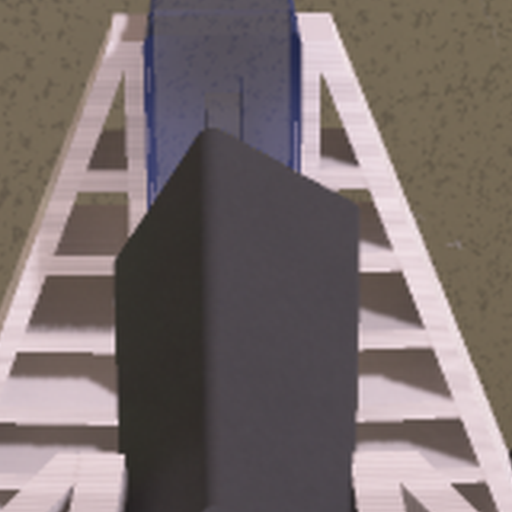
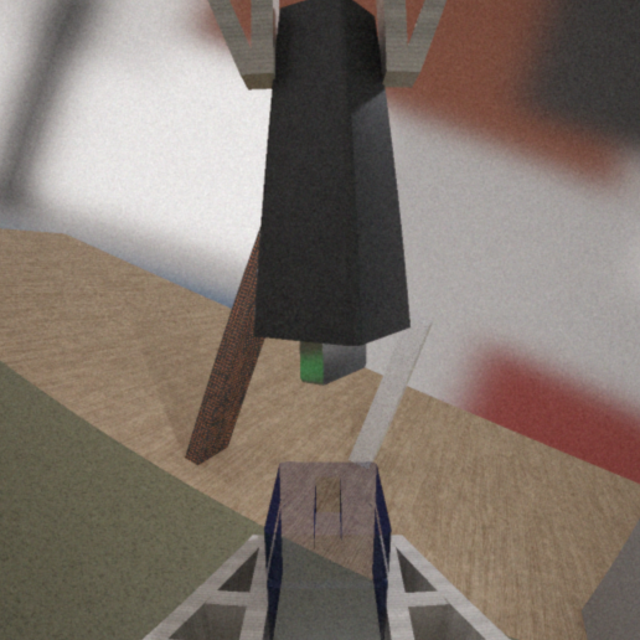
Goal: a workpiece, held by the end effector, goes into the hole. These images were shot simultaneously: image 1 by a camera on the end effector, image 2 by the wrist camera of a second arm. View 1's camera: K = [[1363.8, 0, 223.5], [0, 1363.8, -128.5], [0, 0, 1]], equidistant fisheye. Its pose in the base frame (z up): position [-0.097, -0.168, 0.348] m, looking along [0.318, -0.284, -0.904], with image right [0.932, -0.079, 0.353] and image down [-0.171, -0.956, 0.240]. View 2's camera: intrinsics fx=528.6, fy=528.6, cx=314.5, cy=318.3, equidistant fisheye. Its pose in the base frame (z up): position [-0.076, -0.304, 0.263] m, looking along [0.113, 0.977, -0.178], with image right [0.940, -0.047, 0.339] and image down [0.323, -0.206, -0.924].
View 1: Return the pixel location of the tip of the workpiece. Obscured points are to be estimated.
x=235, y=210
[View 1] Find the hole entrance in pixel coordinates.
x=223, y=146
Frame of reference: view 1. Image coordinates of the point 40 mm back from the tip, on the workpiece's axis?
x=237, y=473
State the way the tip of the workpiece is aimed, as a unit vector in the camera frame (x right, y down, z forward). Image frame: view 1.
[0.01, -0.22, 0.98]
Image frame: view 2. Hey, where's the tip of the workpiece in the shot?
x=335, y=374
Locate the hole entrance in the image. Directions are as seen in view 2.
x=327, y=493
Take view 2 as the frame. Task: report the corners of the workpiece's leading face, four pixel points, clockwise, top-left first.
x=302, y=382, x=345, y=365, x=364, y=367, x=323, y=385
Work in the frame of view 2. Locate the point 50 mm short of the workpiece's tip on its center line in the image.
x=328, y=24
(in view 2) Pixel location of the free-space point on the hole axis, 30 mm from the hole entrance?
x=328, y=288
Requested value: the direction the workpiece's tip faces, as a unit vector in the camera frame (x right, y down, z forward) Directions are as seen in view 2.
[0.02, 0.99, 0.14]
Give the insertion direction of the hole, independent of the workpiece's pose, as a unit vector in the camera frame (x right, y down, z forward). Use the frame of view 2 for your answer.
[0.00, 0.99, 0.12]
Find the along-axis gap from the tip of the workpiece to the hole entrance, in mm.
17.9 mm
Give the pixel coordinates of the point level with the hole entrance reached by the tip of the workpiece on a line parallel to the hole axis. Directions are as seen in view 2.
x=334, y=490
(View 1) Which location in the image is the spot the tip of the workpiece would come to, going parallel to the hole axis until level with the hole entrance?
x=233, y=137
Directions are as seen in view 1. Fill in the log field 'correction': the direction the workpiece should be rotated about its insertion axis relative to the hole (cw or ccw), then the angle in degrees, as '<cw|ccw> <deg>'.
ccw 32
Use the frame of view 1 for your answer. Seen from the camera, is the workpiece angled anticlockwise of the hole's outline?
No
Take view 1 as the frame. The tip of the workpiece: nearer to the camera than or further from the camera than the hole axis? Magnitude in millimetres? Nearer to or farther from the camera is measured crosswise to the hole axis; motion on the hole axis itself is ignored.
nearer, 1.0 mm
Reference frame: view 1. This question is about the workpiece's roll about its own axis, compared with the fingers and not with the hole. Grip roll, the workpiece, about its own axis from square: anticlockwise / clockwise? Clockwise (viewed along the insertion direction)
clockwise
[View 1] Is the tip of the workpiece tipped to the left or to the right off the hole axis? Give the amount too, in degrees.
right, 1°
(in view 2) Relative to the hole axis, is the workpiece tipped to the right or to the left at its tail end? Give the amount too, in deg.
left, 1°
